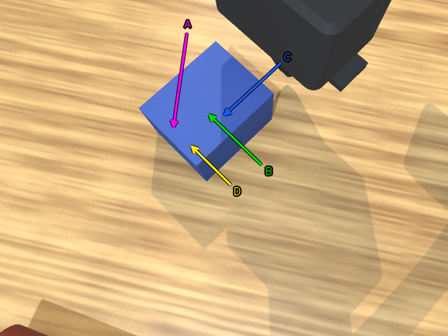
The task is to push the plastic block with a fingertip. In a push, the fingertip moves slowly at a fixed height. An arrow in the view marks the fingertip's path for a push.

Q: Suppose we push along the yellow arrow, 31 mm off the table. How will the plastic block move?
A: It slides, and turns clockwise by about 25° (seen from above).
